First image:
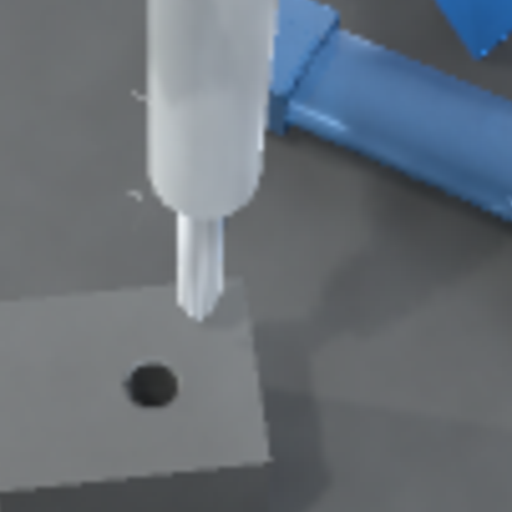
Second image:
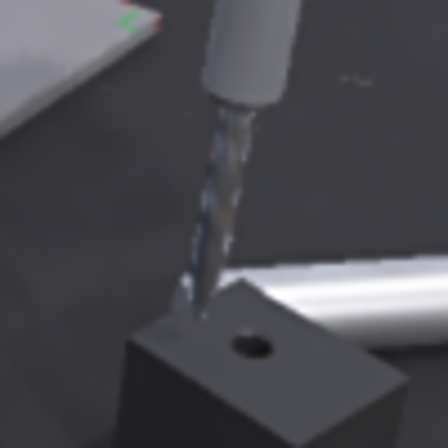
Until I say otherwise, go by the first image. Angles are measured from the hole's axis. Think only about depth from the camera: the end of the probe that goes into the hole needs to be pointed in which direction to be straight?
Toward the camera
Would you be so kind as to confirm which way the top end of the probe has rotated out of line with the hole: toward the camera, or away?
Toward
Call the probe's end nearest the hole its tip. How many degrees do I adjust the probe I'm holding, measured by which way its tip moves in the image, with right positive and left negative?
2°
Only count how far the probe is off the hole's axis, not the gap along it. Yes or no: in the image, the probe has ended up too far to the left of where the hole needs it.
No
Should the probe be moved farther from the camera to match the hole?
No
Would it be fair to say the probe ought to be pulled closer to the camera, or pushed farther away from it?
pulled
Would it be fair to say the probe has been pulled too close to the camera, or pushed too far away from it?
pushed
